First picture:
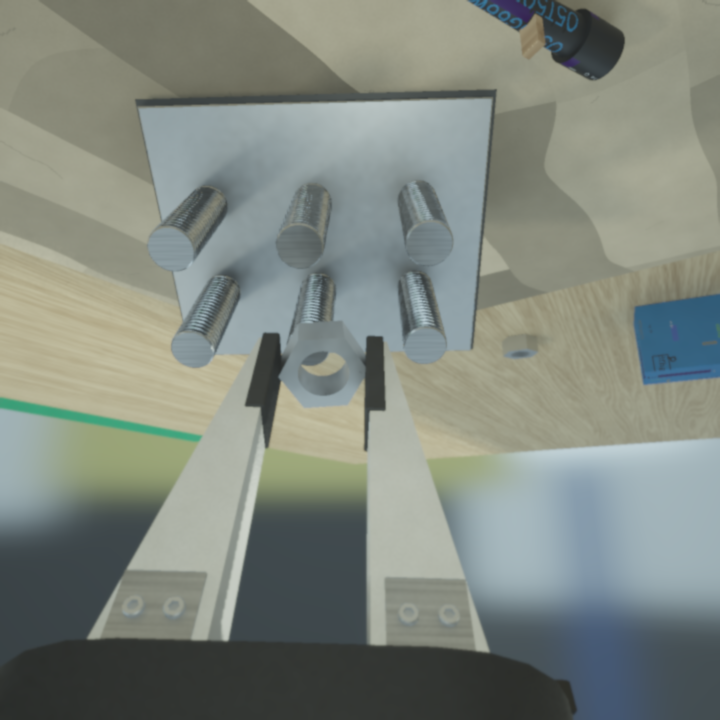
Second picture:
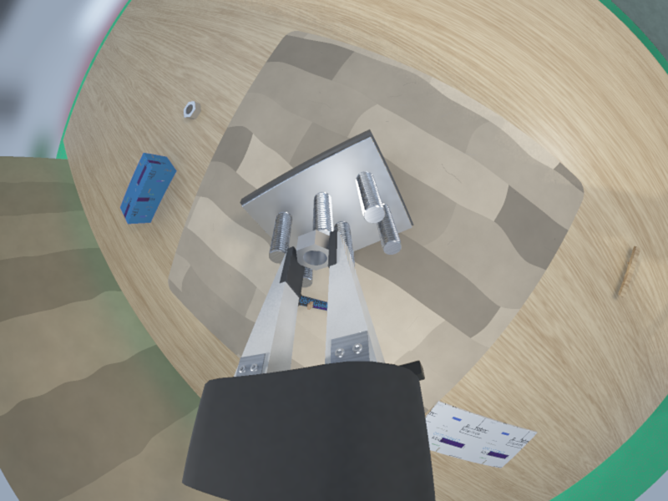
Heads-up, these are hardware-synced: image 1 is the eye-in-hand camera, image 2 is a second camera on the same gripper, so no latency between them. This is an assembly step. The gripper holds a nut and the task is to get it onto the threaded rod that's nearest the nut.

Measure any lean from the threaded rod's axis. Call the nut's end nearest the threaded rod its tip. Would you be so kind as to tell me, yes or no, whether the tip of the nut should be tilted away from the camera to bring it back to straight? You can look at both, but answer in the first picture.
No

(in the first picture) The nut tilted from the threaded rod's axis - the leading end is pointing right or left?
left

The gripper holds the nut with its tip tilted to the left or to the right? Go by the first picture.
The tip is tilted to the left.
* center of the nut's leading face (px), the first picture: [322, 354]
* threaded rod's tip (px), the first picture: [308, 348]
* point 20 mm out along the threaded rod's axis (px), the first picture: [302, 379]
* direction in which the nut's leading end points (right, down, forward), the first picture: [-0.08, -0.48, 0.88]
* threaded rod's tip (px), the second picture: [322, 237]
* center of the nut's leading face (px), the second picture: [316, 243]
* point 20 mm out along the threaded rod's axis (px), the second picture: [323, 256]
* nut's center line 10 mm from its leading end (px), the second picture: [315, 254]
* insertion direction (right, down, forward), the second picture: [-0.04, -0.70, 0.71]
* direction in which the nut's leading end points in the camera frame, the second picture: [0.02, -0.76, 0.65]
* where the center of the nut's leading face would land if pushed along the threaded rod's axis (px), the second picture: [316, 239]
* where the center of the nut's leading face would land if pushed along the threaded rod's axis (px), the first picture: [323, 348]

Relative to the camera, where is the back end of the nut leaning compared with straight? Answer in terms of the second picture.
Away from the camera
